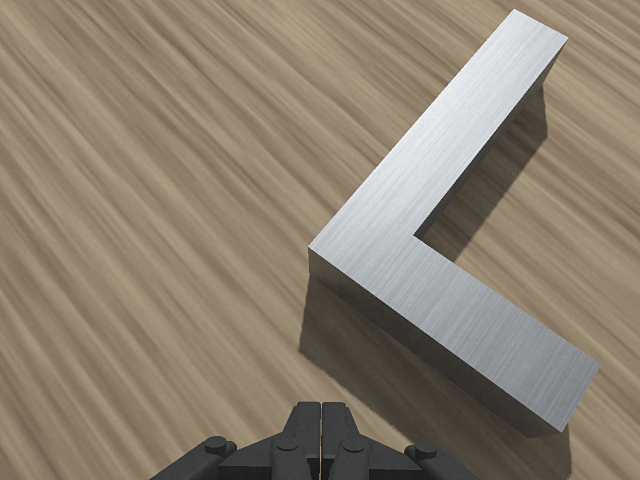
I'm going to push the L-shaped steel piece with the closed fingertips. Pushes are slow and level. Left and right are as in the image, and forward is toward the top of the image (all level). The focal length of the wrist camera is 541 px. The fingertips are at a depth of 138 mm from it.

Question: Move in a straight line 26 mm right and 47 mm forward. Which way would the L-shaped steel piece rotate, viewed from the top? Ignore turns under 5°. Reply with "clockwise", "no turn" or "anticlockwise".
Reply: no turn

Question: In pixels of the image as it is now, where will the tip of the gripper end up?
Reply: (411, 276)

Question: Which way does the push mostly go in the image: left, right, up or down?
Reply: up

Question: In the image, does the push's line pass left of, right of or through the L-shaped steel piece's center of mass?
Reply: Through it
